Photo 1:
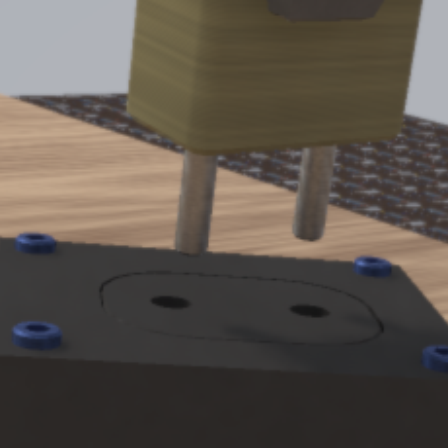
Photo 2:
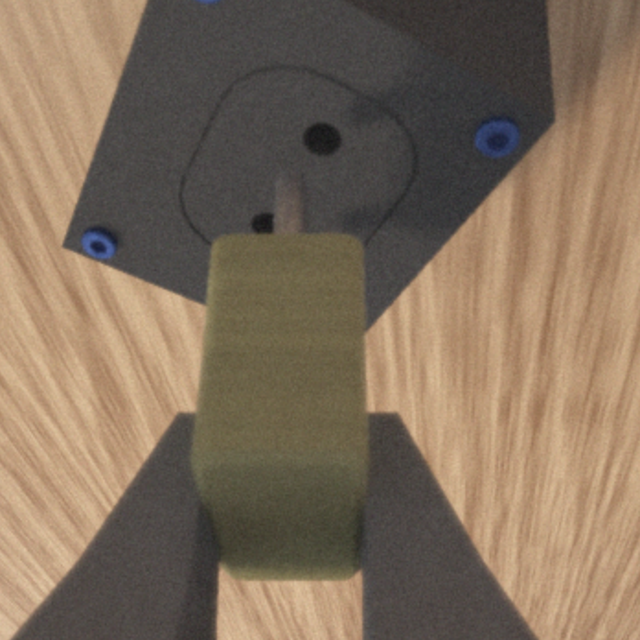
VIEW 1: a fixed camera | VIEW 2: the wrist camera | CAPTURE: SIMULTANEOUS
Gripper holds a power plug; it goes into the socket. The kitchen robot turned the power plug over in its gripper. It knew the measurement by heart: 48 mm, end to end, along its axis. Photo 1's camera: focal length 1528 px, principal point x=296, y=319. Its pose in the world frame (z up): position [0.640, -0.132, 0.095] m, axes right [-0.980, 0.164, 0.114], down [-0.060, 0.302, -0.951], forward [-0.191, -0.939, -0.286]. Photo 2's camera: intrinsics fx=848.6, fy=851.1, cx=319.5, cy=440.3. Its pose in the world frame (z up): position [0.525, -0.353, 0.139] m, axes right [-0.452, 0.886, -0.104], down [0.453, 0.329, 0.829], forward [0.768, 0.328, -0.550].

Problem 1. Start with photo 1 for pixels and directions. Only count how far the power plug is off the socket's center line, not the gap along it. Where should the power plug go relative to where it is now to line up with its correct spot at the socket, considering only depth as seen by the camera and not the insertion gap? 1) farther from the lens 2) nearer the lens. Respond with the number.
1
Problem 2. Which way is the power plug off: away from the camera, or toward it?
toward
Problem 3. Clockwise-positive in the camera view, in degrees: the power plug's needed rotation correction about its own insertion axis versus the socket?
28°
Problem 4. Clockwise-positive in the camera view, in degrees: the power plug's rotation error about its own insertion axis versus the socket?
-28°
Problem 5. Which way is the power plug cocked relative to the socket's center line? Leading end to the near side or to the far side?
far side
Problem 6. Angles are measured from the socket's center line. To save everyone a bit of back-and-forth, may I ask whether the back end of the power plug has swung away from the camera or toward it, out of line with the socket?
Toward
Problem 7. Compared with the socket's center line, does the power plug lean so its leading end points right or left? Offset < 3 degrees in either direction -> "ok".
ok
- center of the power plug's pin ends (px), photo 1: x=250, y=243
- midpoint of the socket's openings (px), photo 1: x=241, y=306
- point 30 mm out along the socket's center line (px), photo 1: x=265, y=85
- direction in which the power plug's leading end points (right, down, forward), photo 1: [-0.13, 0.91, 0.38]
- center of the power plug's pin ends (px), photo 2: x=295, y=231
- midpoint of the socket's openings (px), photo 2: x=293, y=185
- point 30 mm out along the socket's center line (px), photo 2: x=266, y=337
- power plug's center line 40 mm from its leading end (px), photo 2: x=287, y=473
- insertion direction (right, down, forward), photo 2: [0.10, -0.83, 0.55]
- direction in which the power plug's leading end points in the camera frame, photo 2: [0.01, -0.86, 0.51]
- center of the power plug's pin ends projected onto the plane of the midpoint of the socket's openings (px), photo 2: x=302, y=189
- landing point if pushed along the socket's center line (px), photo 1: x=243, y=309
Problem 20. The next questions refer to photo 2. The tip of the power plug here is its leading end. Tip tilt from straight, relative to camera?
2° toward the camera.
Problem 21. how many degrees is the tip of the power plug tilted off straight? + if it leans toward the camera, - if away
+2°
